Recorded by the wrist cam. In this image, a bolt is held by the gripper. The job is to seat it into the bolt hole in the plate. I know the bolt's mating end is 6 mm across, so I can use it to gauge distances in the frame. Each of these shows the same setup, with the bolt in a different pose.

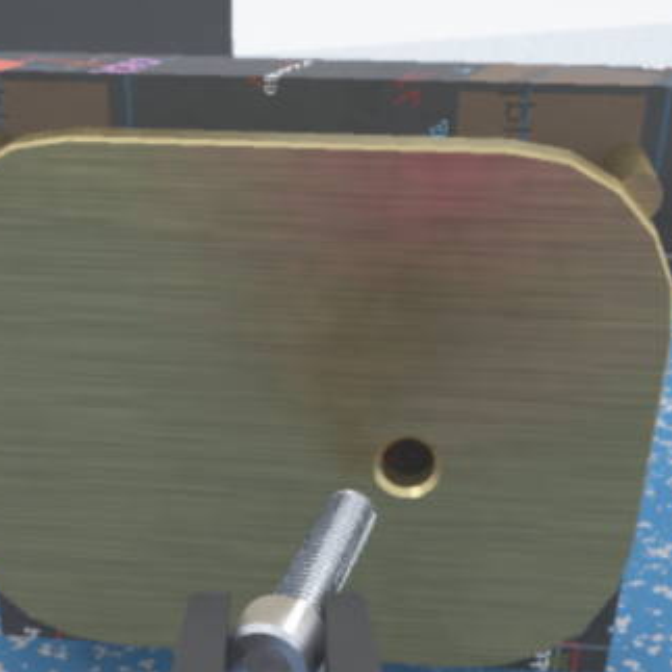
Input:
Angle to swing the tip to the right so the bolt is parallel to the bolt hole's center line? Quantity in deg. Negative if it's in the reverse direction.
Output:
-12
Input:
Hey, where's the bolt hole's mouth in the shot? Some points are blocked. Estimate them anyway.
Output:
[407, 466]
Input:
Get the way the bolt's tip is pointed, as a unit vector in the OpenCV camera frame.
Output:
[0.31, -0.58, 0.75]

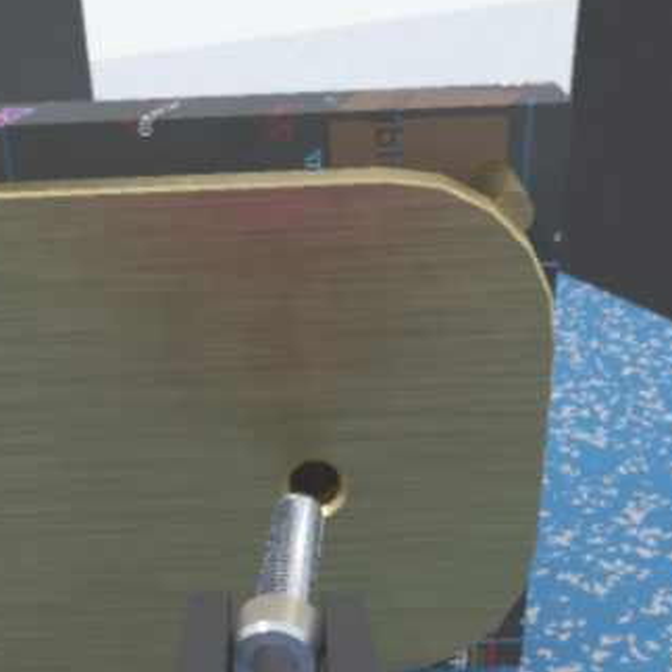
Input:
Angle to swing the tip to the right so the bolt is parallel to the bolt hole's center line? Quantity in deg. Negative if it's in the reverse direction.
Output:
-5
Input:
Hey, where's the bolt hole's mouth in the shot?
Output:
[314, 487]
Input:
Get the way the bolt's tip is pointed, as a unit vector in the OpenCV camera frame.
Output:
[0.10, -0.57, 0.82]
